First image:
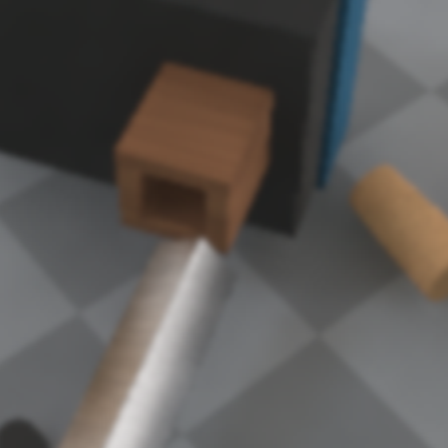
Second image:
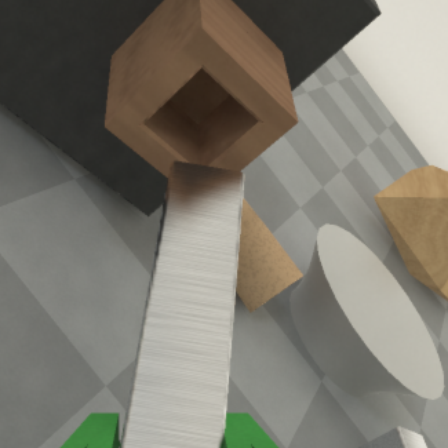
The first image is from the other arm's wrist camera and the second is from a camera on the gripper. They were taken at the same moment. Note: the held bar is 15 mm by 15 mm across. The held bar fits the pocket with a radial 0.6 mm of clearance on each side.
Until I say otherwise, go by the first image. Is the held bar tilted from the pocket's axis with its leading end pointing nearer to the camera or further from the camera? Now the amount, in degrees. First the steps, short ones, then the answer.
If it were straight, the held bar would be seen about 57° from end-on
It's seen about 65° from end-on
Its tail end leans 65 - 57 = 8° further from the camera, so its leading end points nearer to the camera
So: 8° nearer
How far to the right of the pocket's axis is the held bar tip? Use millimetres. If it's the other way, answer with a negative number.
10.7
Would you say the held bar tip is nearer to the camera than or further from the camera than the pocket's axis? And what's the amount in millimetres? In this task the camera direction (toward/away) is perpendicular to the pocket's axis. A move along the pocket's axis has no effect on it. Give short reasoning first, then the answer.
The first image: leading end at [197, 259], pocket at [172, 205]
The second image: leading end at [202, 195], pocket at [201, 124]
Let g be the gap along the axis, d the offset away from the first image's camera, and s the offset to the right in the first image
s ≈ 10.7 mm
In the first image it looks 8.7 mm out along the axis: 0.82 g + 0.58 d - 0.01 s = 8.7
In the second image it looks -0.7 mm across the axis (right is positive): -0.9 d + 0.43 s = -0.7
Solving: g = 6.6 mm, d = 5.9 mm
So: 5.9 mm further
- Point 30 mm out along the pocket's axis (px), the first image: [121, 307]
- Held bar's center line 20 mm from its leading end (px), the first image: [164, 333]
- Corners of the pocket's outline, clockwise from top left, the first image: [138, 173], [205, 192], [205, 236], [141, 217]
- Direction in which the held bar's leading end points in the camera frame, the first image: [0.34, -0.77, 0.54]
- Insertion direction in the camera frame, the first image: [0.31, -0.69, 0.65]
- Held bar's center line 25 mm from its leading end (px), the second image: [191, 282]
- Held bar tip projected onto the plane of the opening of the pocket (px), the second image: [201, 177]
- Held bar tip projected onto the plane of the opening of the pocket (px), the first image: [207, 237]
